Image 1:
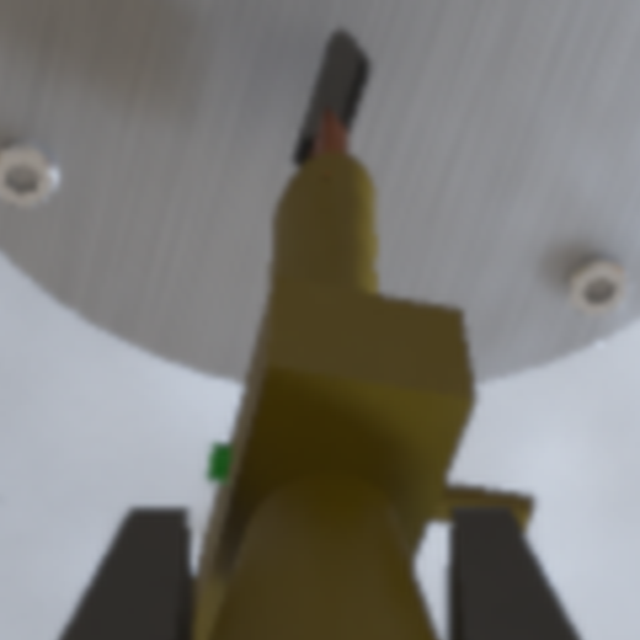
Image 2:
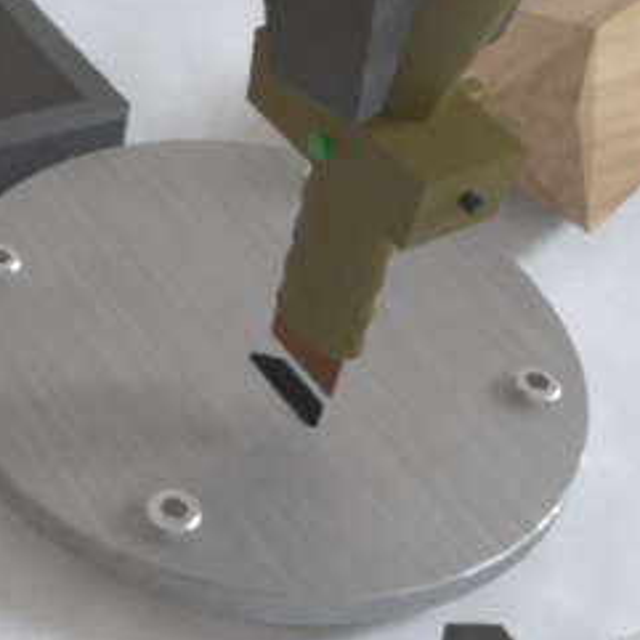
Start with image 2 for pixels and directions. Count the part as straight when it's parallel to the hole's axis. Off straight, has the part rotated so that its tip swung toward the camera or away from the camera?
Away from the camera
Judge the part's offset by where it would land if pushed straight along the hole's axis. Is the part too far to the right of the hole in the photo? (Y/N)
Y
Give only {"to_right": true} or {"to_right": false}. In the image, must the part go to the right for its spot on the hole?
{"to_right": false}
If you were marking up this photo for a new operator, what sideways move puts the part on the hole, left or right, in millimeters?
Left, 1.4 mm
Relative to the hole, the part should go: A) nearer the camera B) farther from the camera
B
